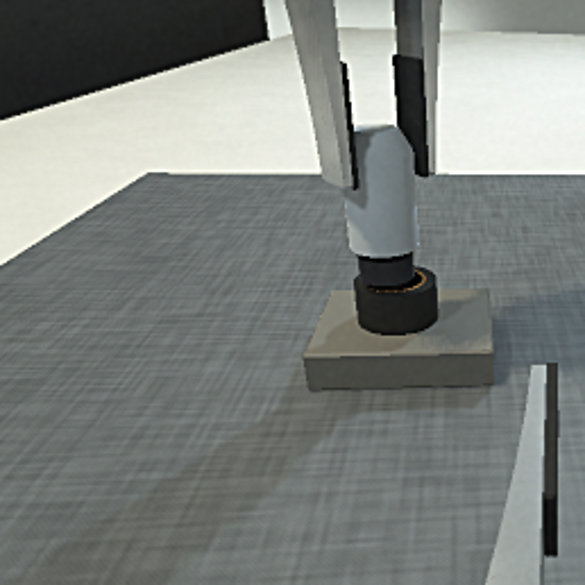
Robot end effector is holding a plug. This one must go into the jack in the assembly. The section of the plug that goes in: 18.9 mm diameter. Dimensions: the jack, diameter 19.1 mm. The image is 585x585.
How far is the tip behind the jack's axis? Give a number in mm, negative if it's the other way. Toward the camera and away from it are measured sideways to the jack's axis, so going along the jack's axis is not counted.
-3.3
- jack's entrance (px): (395, 279)
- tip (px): (388, 282)
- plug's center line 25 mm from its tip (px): (382, 214)
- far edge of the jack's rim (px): (394, 269)
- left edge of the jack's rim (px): (367, 281)
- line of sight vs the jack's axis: 67.1°

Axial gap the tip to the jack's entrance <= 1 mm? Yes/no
yes
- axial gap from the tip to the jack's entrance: 0.4 mm
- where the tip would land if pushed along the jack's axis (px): (388, 283)
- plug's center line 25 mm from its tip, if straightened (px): (381, 214)
